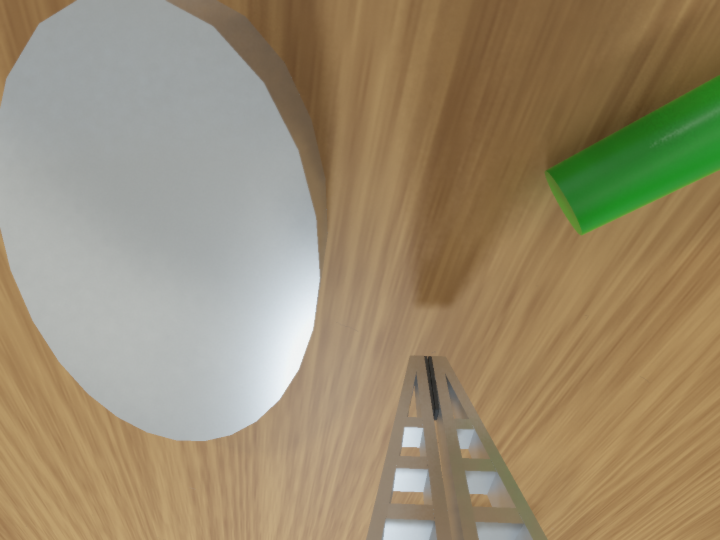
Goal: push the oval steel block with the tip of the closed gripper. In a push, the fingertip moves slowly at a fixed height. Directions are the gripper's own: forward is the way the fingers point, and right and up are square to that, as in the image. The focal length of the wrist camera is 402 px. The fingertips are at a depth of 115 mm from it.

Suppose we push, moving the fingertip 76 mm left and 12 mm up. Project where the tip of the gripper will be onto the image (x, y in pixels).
[151, 323]

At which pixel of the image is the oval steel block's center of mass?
[183, 276]

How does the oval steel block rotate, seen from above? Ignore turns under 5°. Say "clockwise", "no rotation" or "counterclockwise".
clockwise
